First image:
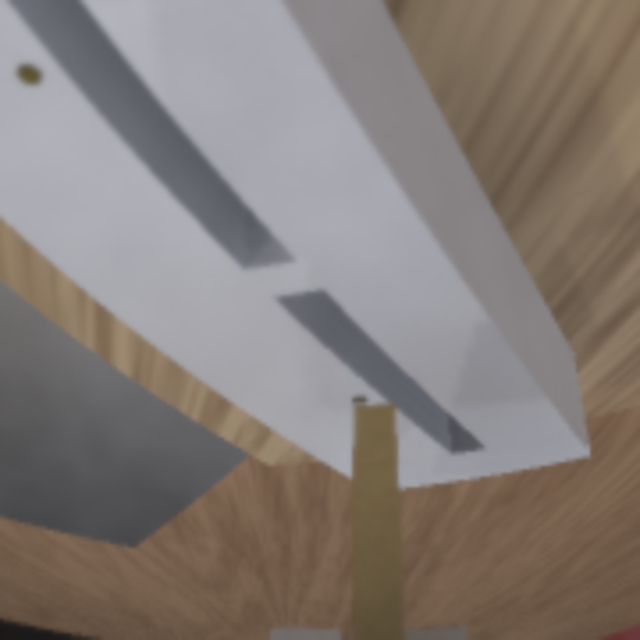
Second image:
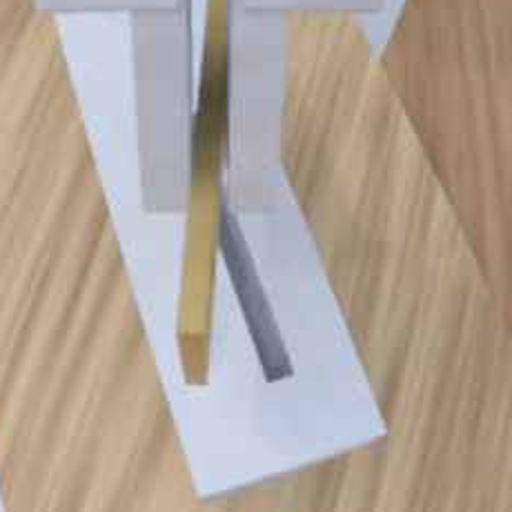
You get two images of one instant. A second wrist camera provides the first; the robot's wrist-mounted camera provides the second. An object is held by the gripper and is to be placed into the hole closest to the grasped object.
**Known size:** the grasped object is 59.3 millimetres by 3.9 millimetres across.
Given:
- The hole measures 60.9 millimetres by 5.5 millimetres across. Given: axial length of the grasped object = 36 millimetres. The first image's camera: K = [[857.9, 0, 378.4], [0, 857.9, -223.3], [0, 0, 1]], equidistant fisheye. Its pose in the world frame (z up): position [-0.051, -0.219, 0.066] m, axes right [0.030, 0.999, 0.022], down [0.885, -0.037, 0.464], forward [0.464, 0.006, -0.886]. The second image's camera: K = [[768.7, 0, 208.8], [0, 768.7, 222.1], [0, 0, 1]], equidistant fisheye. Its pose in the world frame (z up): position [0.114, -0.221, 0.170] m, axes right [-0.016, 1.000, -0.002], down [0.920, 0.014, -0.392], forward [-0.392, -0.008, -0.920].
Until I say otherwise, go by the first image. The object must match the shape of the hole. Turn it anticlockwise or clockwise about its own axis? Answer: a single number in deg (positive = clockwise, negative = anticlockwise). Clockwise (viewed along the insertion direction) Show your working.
Across its leading end, its midline runs from x=352, y=481 to x=385, y=481
Matched to the hole, that would run from x=353, y=483 to x=384, y=480
So it's rolled about 22° clockwise
Answer: -22

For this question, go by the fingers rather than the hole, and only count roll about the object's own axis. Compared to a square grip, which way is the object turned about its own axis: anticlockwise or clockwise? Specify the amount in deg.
clockwise, 4°

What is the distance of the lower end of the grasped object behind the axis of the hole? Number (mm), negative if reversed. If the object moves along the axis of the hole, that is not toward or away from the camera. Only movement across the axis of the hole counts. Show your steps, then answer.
The first image: leading end at x=369, y=481, hole at x=402, y=392
The second image: leading end at x=208, y=230, hole at x=230, y=238
Let g be the gap along the axis, d the offset away from the first image's camera, and s the offset to the right in the first image
s ≈ -4.3 mm
In the first image it looks 11.7 mm out along the axis: 0.93 g + 0.36 d + 0.01 s = 11.7
In the second image it looks 1.4 mm out along the axis: 0.37 g - 0.93 d + 0.04 s = 1.4
Solving: g = 11.5 mm, d = 2.9 mm
Answer: +2.9
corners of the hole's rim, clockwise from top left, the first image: x=272, y=297, x=323, y=289, x=487, y=448, x=452, y=454
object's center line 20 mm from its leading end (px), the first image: x=371, y=632
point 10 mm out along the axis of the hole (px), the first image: x=405, y=464
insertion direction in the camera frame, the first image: [-0.02, -0.46, 0.89]
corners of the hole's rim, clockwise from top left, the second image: x=173, y=119, x=198, y=112, x=294, y=374, x=267, y=383
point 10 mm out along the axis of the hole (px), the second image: x=231, y=219
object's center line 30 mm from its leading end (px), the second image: x=207, y=154
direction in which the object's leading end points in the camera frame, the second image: [0.01, 0.39, 0.92]
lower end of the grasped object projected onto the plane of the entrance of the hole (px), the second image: x=208, y=251
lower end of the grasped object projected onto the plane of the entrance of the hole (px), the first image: x=367, y=401
